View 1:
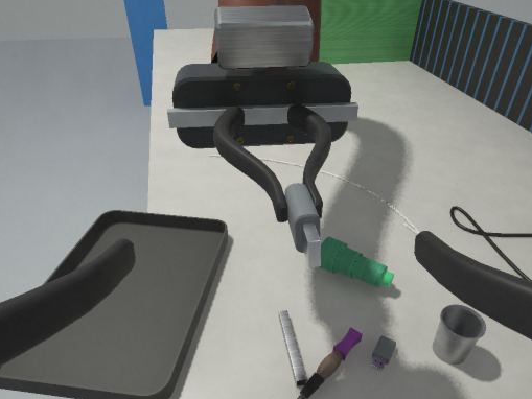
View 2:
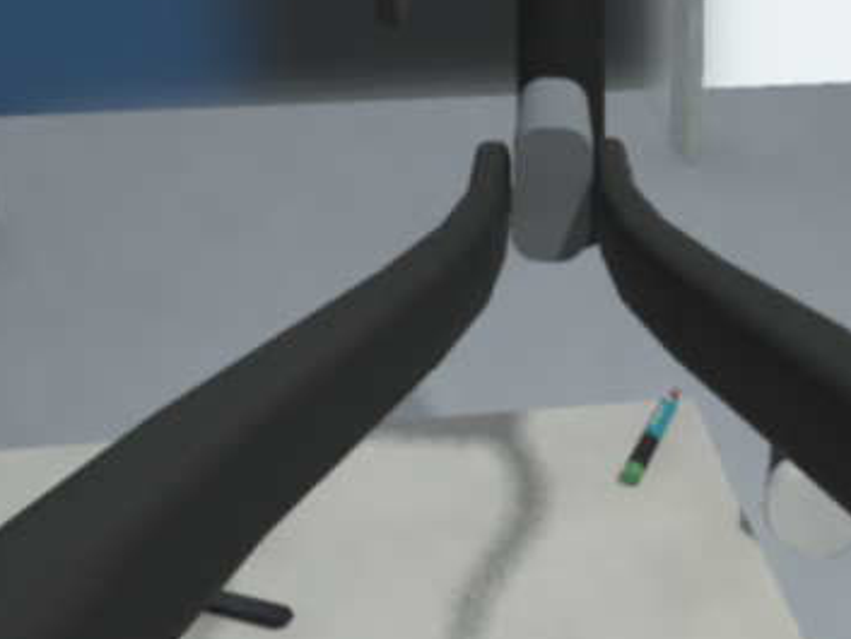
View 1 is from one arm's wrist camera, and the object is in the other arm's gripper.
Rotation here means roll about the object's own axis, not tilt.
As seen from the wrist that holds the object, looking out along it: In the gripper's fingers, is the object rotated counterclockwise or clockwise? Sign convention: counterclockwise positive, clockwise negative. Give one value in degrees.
-4.3
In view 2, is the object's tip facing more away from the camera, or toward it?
Away
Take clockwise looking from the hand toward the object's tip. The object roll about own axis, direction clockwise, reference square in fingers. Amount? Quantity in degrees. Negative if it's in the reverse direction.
4.3
